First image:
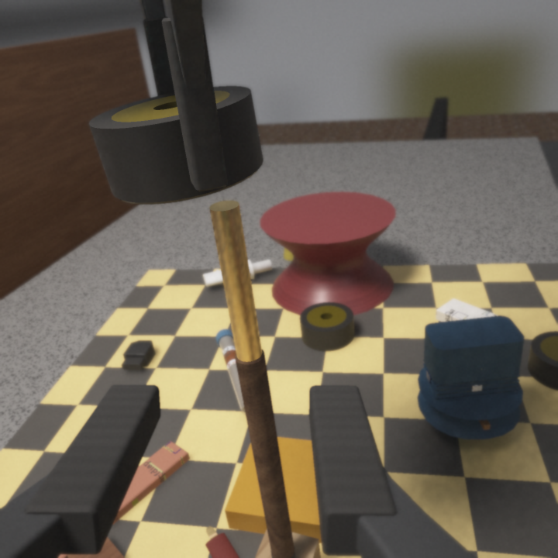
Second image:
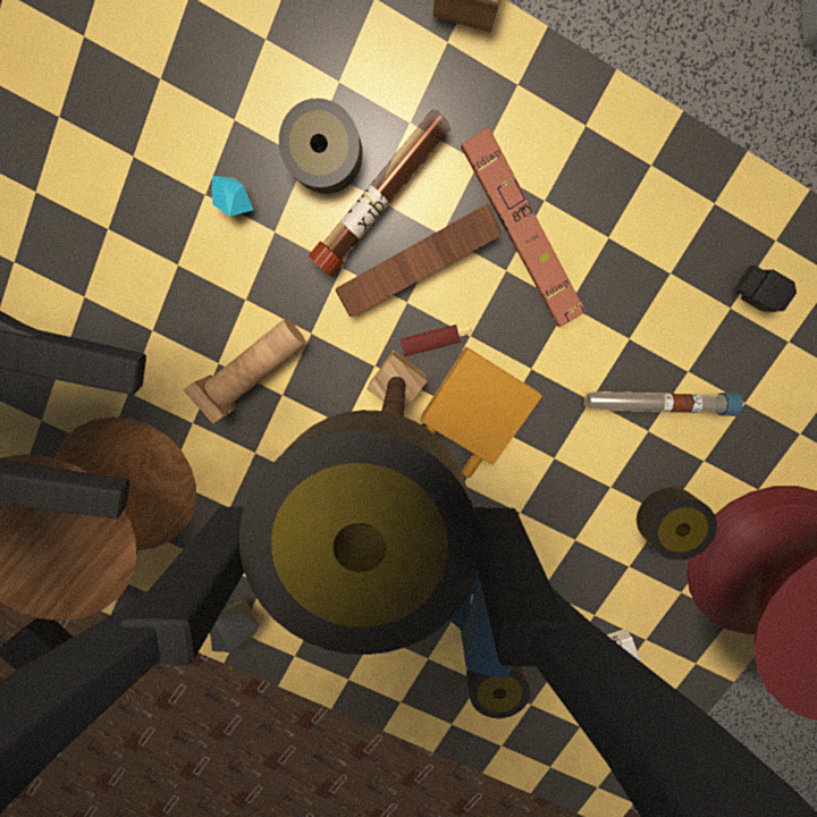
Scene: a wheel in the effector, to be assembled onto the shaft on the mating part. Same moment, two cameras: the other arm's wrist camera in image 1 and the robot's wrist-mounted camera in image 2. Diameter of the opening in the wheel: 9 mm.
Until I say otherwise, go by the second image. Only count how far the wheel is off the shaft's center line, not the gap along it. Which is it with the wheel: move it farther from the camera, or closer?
Move it farther from the camera, 7.8 mm.
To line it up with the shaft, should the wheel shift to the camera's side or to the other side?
the other side
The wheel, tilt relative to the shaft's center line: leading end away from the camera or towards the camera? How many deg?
Away, 3°
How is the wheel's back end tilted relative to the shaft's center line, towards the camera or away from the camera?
Towards
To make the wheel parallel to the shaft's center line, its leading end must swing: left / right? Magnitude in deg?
Left, 1°
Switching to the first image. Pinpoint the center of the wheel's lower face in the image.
(189, 175)
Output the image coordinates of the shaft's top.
(224, 205)
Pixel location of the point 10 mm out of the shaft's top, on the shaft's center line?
(218, 170)
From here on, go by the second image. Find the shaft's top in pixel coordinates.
(376, 518)
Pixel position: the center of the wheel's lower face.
(369, 505)
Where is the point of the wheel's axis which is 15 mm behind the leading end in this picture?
(361, 539)
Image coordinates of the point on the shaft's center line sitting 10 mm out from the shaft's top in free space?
(373, 540)
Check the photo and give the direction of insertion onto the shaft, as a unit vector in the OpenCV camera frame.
[0.01, -0.24, 0.97]
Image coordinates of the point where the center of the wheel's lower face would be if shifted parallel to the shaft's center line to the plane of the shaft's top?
(373, 485)
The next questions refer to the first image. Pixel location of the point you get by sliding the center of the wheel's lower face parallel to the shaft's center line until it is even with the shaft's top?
(196, 212)
